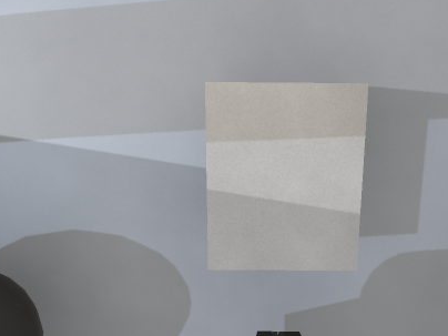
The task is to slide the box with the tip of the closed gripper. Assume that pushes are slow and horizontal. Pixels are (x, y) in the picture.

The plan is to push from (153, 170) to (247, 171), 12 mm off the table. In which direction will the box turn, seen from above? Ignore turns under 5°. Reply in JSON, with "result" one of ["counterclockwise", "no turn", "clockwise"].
{"result": "no turn"}
